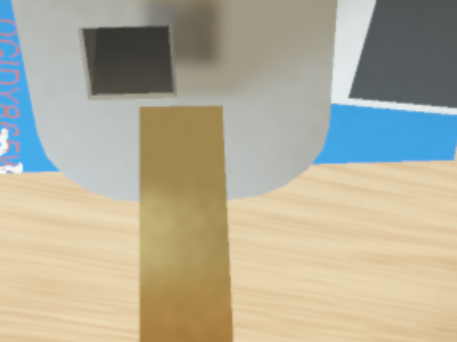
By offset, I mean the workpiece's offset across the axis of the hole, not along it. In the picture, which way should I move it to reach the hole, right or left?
left
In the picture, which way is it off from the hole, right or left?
right
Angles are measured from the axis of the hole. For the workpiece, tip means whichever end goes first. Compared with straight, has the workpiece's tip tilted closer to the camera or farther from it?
Closer to the camera.
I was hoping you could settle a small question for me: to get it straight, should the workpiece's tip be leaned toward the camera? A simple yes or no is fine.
No
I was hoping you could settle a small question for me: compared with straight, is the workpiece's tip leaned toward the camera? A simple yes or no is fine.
Yes
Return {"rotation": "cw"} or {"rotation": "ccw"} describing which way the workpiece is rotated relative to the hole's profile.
{"rotation": "cw"}
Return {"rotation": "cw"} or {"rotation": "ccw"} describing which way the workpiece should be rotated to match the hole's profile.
{"rotation": "ccw"}
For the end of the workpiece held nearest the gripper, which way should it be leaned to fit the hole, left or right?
left
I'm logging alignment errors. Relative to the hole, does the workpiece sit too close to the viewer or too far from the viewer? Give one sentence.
It sits too far from the viewer.
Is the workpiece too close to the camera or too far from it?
Too far
